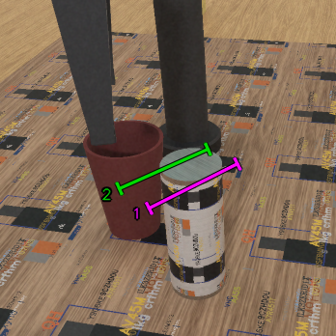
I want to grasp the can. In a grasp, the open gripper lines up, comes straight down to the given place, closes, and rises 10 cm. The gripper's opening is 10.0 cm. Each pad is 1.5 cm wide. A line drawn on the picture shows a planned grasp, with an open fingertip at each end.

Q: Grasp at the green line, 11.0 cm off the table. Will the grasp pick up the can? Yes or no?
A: No
